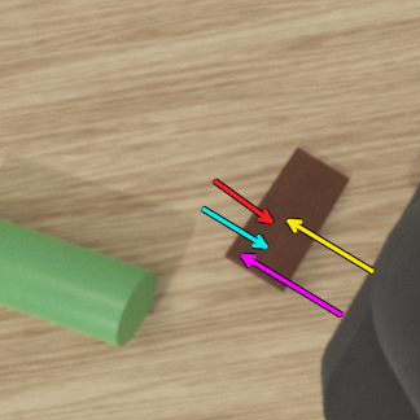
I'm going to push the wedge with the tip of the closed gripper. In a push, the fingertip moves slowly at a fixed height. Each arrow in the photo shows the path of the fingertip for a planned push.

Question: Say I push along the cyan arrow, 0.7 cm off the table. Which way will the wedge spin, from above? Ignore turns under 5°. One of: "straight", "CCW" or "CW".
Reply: CCW
